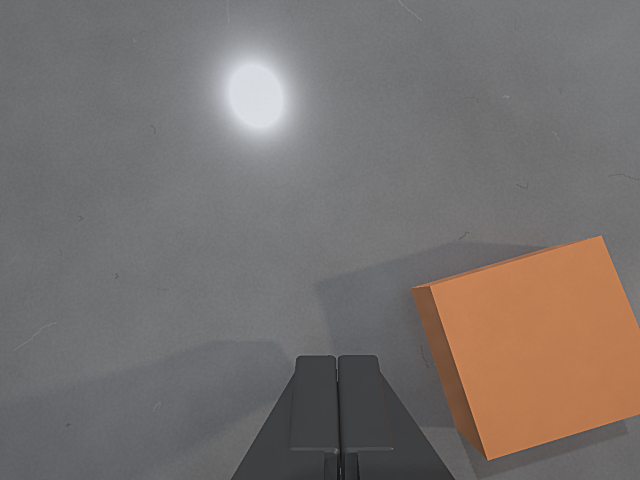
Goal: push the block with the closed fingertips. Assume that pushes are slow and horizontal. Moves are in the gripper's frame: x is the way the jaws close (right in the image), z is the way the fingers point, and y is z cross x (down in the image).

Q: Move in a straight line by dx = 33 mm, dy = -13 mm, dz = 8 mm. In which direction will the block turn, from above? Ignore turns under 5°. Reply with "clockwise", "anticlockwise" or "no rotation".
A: clockwise
